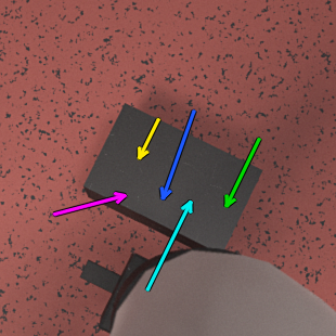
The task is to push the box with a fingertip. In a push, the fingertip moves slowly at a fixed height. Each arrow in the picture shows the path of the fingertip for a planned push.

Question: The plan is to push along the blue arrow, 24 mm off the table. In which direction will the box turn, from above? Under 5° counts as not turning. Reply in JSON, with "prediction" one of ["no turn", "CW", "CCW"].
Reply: {"prediction": "no turn"}
